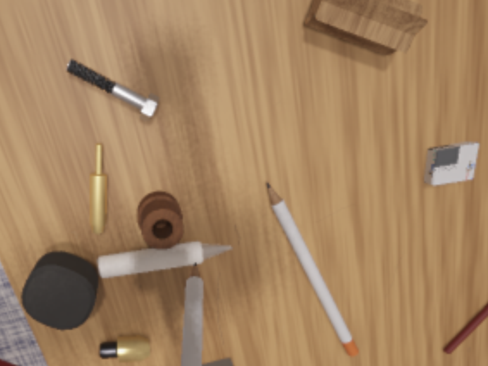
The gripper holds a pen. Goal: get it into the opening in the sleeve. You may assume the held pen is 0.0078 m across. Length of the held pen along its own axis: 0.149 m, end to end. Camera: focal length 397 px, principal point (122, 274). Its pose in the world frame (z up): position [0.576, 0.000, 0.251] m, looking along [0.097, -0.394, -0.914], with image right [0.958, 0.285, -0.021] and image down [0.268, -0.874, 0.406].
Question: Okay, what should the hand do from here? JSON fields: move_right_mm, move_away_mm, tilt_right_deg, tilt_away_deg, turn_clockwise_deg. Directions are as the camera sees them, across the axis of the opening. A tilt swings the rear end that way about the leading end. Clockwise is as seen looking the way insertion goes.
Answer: {"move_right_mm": -11.1, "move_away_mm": -9.8, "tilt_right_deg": 13, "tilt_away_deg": -14, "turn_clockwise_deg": 0}
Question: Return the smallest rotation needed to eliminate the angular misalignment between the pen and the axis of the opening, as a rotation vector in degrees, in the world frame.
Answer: [-19, 3, 0]
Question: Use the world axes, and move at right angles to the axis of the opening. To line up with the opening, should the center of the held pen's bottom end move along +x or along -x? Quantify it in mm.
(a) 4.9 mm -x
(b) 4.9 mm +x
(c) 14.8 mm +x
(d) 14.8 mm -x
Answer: d
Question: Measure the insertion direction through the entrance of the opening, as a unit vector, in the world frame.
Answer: [0.00, 0.00, -1.00]
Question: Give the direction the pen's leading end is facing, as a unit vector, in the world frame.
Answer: [0.05, 0.32, -0.95]
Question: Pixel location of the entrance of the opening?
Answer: (162, 230)
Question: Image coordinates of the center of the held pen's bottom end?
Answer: (195, 262)
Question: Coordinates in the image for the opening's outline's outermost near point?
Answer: (159, 220)
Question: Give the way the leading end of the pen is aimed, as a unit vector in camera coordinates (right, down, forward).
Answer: [0.16, -0.65, 0.74]
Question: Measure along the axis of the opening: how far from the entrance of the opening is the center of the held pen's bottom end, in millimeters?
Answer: Hard to tell from this far: roughly 16 to 39 mm. A closer look would settle it.
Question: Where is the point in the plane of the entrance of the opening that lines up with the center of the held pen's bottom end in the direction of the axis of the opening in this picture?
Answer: (186, 239)
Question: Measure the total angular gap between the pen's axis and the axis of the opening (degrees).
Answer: 19
